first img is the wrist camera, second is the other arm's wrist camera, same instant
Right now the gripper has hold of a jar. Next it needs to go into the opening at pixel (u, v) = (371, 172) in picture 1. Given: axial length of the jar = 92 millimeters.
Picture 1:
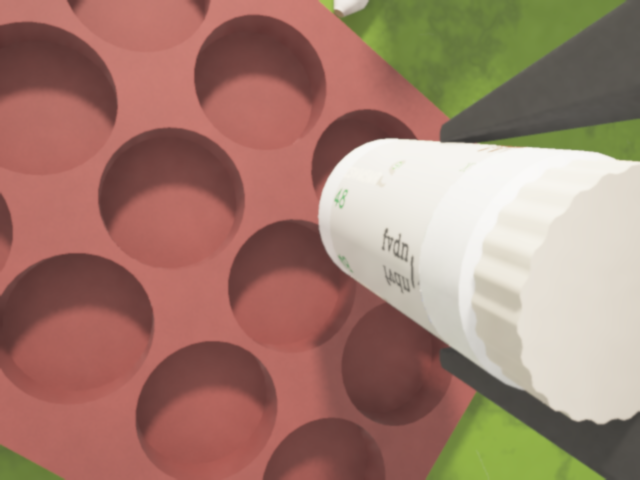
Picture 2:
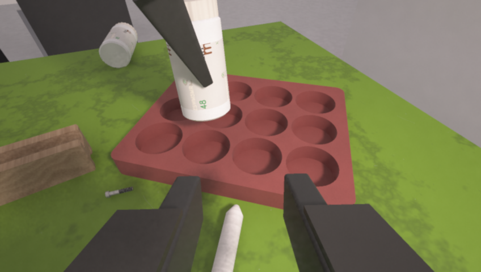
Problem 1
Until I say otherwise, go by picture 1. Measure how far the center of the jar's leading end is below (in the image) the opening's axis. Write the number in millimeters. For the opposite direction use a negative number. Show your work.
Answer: Leading end at (385, 212), opening at (371, 172)
Gap along the axis ≈ 28.6 mm
Pushed straight in, it lands at (350, 216)
Its miss has a component of 38.6 px down in the image
Scale that way ≈ 2.74 px/mm
Offset = 38.6 / 2.74 = 14.1 mm
=> 14.1

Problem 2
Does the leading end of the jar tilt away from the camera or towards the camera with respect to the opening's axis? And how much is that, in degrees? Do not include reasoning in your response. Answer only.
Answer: away, 3°

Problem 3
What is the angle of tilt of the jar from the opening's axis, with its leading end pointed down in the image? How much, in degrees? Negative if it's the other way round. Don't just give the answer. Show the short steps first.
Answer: Leading end at (385, 212)
50 mm back along its center line: (477, 244)
If it were straight, that would be at (480, 200)
The difference has a component of 43.5 px down in the image
At about 4.35 px/mm, that's 43.5 / 4.35 = 10.0 mm
Its rear end leans asin(10.0 / 50) = 12° that way, so its leading end points up in the image
=> -12

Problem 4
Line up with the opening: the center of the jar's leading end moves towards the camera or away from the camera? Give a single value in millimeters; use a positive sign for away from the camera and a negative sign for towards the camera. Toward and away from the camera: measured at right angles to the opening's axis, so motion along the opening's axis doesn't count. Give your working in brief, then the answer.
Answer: Picture 1: leading end at (385, 212), opening at (371, 172)
Picture 2: leading end at (206, 110), opening at (206, 145)
Let g be the gap along the axis, d the offset away from picture 1's camera, and s the offset downward in picture 1
s ≈ 14.1 mm
In picture 1 it looks 0.6 mm out along the axis: 0.43 g + 0.9 d - 0.07 s = 0.6
In picture 2 it looks 32.7 mm out along the axis: 0.71 g - 0.27 d + 0.65 s = 32.7
Solving: g = 28.6 mm, d = -11.9 mm
=> 11.9
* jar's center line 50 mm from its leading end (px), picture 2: (197, 57)
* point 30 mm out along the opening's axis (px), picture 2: (202, 122)
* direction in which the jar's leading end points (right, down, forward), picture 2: [0.08, 0.84, 0.53]
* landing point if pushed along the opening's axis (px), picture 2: (209, 133)

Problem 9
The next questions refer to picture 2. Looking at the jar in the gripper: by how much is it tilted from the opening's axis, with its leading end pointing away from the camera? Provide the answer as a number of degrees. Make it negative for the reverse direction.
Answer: -12

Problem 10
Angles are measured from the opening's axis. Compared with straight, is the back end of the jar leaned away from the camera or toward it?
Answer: Away from the camera

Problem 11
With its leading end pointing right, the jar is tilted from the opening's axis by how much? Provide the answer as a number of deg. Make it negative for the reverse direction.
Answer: 2

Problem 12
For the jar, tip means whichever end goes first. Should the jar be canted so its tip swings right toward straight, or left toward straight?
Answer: Left
